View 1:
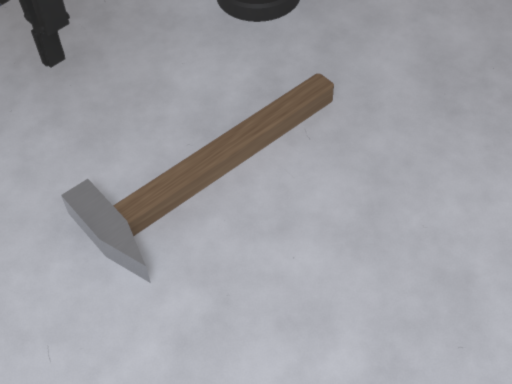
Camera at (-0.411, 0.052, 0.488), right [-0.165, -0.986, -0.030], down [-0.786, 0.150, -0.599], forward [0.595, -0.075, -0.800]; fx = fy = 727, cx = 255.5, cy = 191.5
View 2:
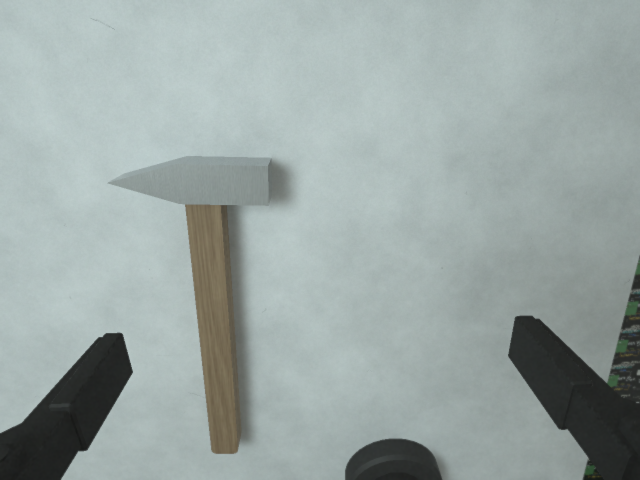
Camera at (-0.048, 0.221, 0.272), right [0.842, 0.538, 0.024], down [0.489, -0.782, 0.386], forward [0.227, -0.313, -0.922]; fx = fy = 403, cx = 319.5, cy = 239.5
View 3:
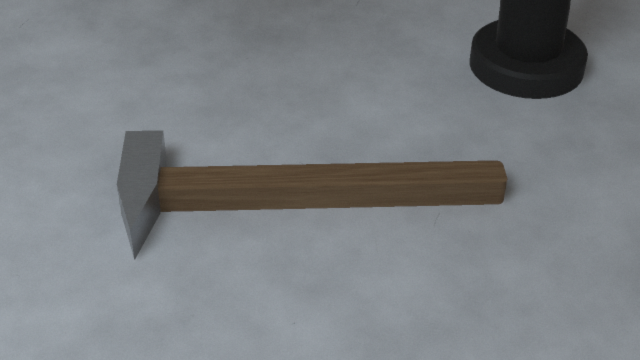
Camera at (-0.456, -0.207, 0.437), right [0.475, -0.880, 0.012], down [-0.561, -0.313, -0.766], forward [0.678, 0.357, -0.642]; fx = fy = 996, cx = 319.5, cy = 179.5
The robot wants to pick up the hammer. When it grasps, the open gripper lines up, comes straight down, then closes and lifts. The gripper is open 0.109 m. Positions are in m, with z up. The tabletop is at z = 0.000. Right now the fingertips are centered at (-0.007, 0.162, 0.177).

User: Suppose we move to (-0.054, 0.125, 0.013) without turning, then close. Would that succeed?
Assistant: Yes.
